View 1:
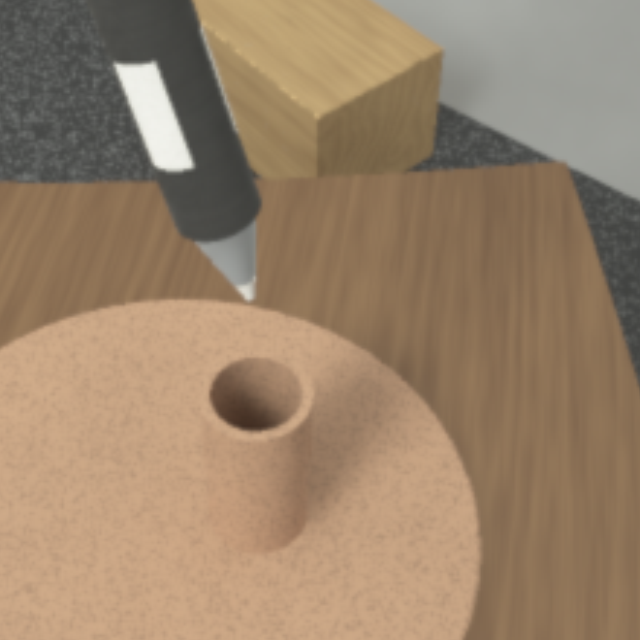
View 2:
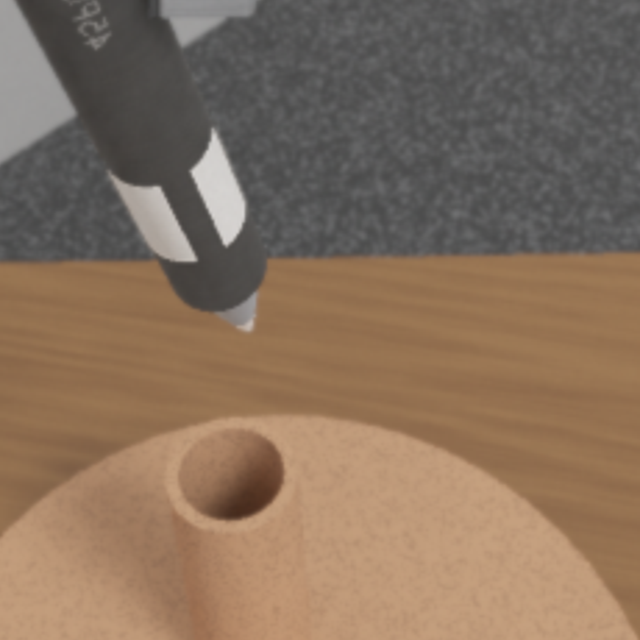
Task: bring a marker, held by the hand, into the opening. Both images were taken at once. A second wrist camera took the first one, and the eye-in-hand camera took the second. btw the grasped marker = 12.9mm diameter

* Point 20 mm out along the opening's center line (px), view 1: [254, 327]
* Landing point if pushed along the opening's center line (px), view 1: [254, 417]
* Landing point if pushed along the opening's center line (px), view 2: [264, 475]
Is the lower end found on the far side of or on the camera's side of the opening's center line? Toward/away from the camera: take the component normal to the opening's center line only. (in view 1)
Camera's side
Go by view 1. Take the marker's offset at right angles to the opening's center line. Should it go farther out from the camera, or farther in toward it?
Farther out from the camera, 5.1 mm.
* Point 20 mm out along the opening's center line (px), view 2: [220, 391]
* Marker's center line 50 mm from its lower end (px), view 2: [151, 127]
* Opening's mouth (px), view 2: [231, 473]
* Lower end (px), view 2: [247, 327]
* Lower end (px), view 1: [250, 297]
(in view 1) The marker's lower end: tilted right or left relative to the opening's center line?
Right
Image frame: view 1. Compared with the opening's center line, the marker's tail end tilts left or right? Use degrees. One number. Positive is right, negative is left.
-14
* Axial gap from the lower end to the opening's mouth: 34.6 mm
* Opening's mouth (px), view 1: [256, 393]
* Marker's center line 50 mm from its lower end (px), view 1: [148, 24]
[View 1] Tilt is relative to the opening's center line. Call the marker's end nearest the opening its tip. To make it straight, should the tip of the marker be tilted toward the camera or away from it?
The tip should be tilted 8° away from the camera.
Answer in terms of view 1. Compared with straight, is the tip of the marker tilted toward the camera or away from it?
The tip is tilted 8° toward the camera.
